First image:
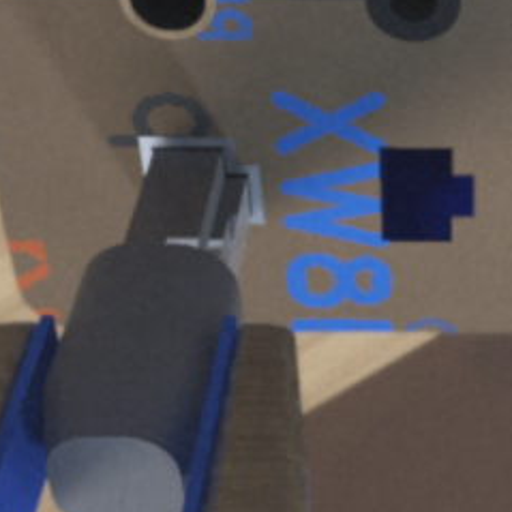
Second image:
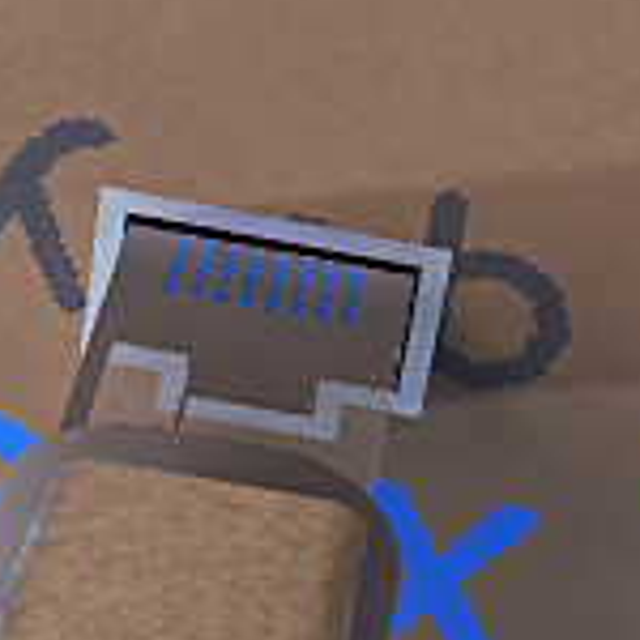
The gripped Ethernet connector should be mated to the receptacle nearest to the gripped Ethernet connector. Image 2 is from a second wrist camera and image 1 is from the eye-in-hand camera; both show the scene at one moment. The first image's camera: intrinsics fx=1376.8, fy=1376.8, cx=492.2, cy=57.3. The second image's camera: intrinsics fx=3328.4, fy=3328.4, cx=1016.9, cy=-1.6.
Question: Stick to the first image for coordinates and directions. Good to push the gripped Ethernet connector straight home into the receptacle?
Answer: Yes. It's lined up and straight, so slide it straight in.
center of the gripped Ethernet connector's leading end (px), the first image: (193, 194)
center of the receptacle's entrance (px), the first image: (193, 193)
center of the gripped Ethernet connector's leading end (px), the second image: (264, 307)
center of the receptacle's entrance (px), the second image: (264, 303)
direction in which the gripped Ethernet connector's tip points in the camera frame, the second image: [-0.01, -0.56, 0.83]
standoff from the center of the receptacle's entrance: 0.2 mm
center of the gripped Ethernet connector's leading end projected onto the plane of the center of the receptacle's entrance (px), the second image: (264, 305)
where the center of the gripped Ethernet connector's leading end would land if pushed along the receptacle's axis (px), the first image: (194, 193)
